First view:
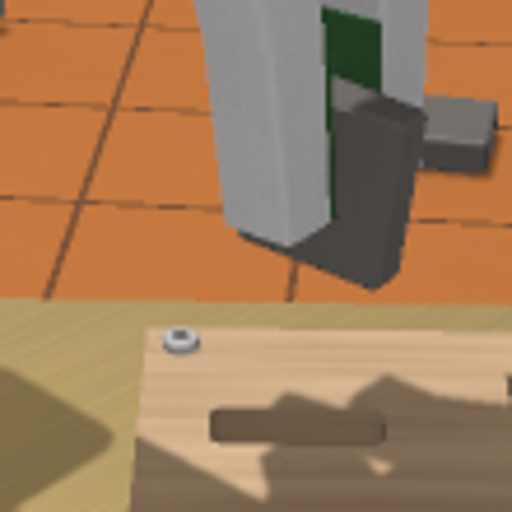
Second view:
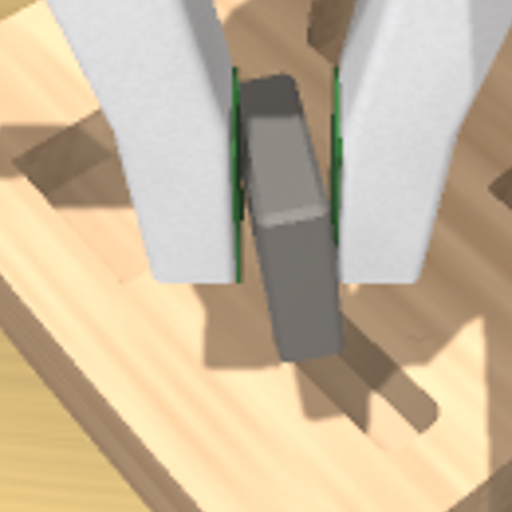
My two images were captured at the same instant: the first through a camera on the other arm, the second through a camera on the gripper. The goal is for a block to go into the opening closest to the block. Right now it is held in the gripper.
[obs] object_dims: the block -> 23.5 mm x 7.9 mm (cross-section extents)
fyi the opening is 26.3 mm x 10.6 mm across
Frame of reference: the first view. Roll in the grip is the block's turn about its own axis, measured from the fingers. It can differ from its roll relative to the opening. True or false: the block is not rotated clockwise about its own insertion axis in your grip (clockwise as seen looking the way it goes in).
True
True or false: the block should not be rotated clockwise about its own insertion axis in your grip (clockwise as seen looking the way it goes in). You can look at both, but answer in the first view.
False
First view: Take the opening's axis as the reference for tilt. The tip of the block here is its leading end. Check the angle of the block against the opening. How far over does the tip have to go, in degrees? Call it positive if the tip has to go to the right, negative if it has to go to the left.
+7°
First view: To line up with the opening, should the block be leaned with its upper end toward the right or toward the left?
Its upper end should be leaned toward the left.
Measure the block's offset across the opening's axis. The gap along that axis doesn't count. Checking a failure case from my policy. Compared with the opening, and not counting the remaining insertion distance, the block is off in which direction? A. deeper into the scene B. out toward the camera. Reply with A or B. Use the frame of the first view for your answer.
A
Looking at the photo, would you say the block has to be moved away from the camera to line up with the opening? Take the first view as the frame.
No
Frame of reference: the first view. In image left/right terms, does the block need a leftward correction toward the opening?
Yes
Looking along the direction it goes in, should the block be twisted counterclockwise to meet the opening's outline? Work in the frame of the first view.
Yes.
